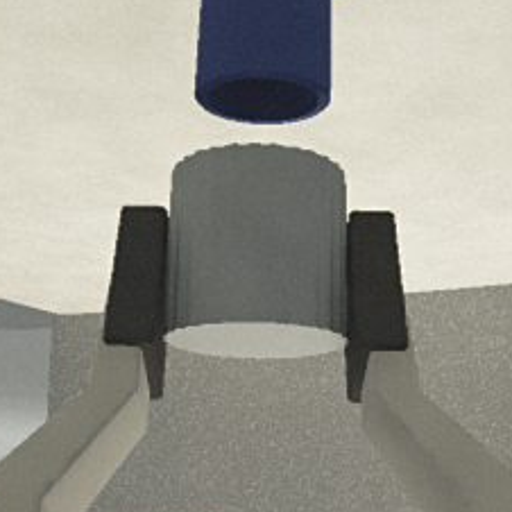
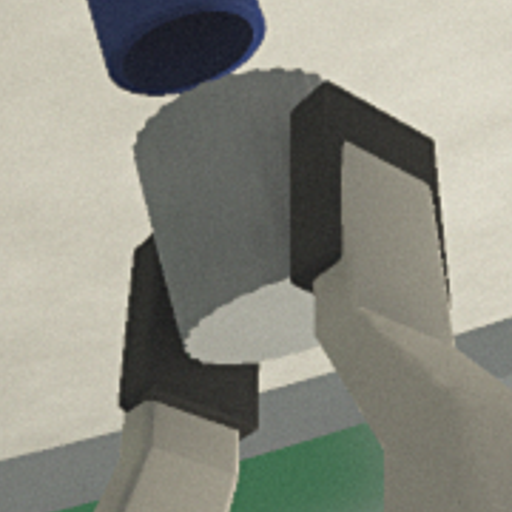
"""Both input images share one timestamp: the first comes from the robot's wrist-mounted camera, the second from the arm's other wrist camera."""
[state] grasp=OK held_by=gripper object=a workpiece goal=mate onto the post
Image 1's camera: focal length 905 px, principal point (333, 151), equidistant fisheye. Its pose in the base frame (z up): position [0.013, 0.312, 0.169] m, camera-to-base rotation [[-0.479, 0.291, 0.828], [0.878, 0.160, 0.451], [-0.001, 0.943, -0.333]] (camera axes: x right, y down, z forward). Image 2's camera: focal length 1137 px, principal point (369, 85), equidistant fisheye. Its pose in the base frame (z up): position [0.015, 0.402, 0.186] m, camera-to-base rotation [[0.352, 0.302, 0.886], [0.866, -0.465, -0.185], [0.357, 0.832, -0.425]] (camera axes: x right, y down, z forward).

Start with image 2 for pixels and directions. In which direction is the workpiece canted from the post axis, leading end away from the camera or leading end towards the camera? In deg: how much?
Away, 3 deg
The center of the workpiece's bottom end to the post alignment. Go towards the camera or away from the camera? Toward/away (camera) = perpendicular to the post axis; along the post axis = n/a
Towards
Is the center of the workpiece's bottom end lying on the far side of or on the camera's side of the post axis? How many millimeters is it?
Far side, 3 mm
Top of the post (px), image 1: (262, 101)
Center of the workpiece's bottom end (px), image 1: (258, 177)
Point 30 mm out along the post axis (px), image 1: (257, 306)
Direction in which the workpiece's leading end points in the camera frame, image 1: [-0.01, -0.92, 0.40]
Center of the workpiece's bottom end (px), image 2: (238, 130)
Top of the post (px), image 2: (188, 52)
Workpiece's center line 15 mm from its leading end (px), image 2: (273, 243)
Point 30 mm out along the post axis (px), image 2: (269, 280)
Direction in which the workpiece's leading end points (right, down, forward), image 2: [-0.31, -0.82, 0.48]
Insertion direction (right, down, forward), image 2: [-0.36, -0.83, 0.43]
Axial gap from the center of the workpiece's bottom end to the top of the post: 10 mm
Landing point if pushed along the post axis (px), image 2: (211, 56)
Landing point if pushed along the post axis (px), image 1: (260, 110)
